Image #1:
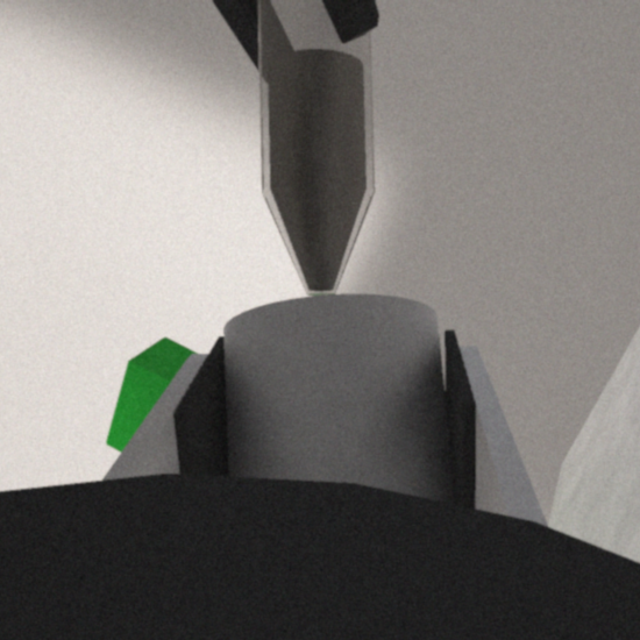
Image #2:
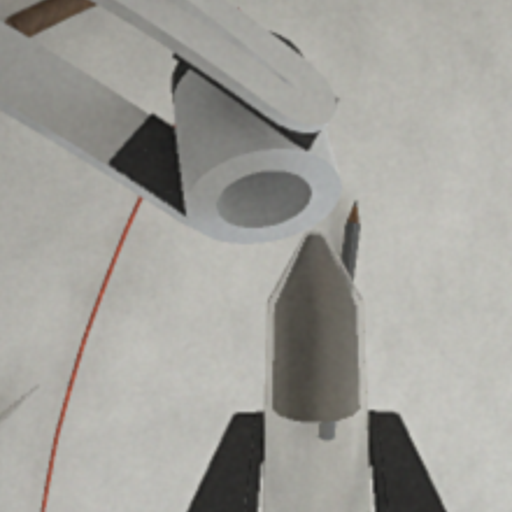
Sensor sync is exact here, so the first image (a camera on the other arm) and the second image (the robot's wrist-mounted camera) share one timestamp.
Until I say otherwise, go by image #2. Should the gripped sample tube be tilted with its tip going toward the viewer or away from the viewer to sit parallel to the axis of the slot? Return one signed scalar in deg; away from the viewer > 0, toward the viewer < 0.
-4.8
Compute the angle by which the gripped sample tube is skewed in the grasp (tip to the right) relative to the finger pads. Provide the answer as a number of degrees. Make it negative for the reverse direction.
0.0
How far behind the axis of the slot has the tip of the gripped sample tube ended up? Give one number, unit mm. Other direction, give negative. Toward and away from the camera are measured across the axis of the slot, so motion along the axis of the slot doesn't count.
5.1
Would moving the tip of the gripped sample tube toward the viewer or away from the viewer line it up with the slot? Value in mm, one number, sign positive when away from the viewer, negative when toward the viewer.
-5.1
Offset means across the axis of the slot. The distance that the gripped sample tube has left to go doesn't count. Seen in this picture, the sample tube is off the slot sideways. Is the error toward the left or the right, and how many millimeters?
Toward the right, 8.9 mm
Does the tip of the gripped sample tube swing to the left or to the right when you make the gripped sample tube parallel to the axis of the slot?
Left
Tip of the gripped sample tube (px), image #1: [321, 294]
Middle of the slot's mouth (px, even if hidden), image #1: [331, 326]
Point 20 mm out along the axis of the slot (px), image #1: [323, 210]
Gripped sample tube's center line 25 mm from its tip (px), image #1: [317, 152]
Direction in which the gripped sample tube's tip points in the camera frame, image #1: [0.03, 1.00, -0.05]
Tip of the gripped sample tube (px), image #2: [314, 236]
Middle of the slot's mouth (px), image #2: [264, 200]
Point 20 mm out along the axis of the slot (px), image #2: [280, 278]
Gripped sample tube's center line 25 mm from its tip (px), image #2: [315, 337]
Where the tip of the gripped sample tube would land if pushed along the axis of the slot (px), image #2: [307, 205]
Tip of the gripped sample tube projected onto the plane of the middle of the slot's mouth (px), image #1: [324, 343]
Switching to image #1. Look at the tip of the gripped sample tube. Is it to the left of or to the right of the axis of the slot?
Left
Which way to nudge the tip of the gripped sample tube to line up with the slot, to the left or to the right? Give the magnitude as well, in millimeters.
1.3 mm right
